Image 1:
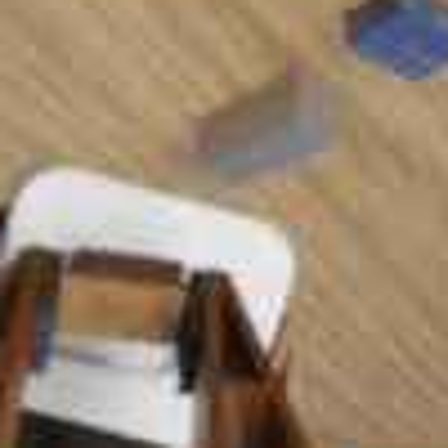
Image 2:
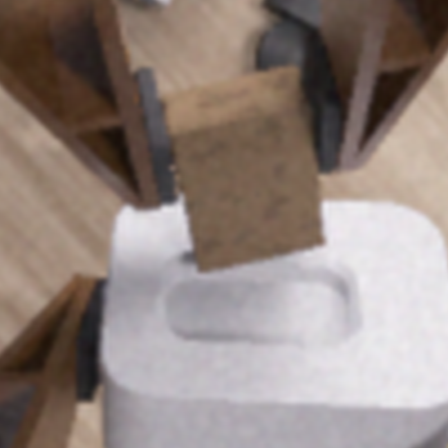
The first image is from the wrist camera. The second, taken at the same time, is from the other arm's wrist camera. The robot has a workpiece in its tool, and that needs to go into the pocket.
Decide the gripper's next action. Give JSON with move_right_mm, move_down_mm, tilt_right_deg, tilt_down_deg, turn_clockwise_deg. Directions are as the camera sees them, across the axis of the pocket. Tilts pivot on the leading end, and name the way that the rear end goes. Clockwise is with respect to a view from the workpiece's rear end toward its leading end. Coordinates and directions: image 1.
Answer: {"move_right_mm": -1.7, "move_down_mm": 6.8, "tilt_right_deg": 12, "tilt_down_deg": 1, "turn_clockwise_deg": 10}
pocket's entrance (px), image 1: (112, 318)
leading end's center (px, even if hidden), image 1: (127, 278)
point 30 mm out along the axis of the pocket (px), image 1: (145, 374)
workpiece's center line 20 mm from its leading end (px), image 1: (119, 305)
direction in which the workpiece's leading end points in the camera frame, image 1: [0.16, -0.13, 0.98]
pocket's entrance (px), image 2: (259, 296)
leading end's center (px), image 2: (258, 243)
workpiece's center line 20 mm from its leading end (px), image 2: (236, 119)
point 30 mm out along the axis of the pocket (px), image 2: (279, 95)
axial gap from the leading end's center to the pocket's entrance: 0.0028 m
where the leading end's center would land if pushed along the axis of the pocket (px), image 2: (256, 259)
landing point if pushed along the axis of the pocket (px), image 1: (124, 274)
